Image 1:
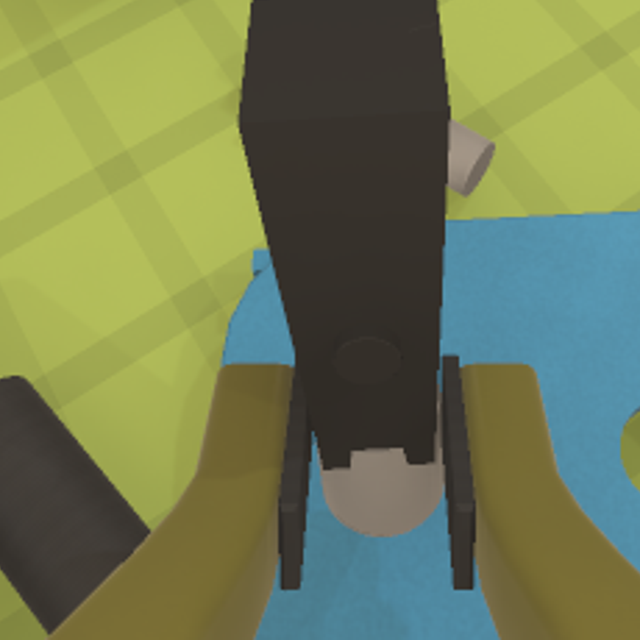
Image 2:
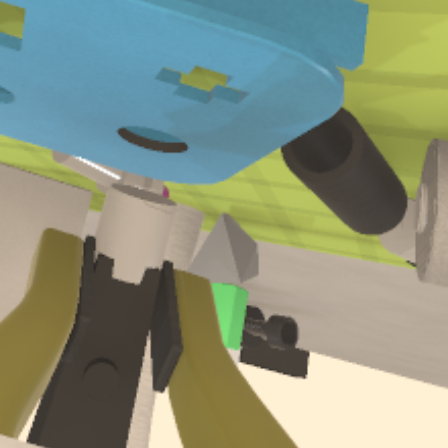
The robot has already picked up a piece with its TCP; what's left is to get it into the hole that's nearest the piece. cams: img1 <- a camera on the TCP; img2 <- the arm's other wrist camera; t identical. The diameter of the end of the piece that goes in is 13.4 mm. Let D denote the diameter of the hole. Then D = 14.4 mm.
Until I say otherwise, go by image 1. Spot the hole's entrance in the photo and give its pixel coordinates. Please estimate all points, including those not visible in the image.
[384, 467]

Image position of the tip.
[383, 483]

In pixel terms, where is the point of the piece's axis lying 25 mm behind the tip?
[369, 325]

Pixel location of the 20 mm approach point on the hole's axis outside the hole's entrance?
[379, 414]

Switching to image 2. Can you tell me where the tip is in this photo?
[143, 194]

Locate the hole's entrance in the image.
[152, 140]

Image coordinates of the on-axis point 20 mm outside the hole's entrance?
[128, 241]

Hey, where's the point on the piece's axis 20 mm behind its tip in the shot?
[114, 301]

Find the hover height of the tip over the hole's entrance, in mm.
12

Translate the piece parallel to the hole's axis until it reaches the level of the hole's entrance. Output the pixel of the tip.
[157, 134]

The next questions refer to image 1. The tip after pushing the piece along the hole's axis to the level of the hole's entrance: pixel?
[386, 510]

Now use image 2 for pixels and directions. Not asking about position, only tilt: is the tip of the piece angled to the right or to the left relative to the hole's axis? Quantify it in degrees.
2° right

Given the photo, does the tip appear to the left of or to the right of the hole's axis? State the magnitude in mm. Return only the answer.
1 mm right

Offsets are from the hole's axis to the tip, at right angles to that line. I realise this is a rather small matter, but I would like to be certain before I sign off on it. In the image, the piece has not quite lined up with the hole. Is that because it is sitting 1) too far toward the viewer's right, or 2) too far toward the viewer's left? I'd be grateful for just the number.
1

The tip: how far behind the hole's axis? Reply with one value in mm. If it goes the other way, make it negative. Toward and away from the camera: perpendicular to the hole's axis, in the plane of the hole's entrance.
-5

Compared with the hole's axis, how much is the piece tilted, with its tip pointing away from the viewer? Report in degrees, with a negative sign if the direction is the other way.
-20
